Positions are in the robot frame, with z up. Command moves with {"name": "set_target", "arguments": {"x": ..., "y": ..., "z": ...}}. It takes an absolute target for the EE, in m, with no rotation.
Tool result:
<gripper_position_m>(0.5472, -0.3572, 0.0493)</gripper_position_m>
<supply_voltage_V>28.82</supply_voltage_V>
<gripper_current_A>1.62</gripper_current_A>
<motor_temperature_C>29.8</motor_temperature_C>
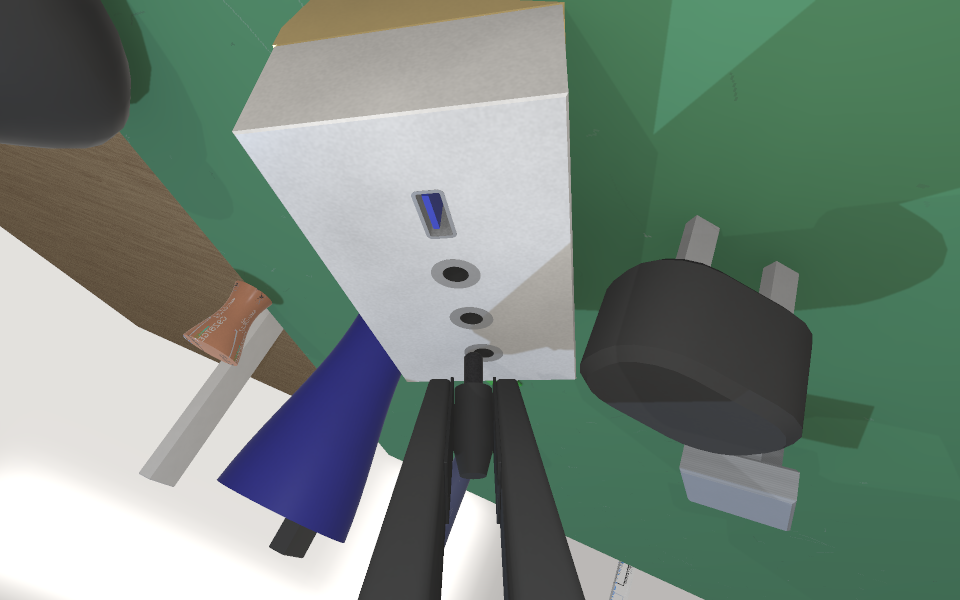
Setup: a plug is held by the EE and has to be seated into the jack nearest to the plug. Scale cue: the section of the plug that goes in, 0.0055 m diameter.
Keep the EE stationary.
{"name": "set_target", "arguments": {"x": 0.5472, "y": -0.3572, "z": 0.0493}}

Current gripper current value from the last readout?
1.62 A
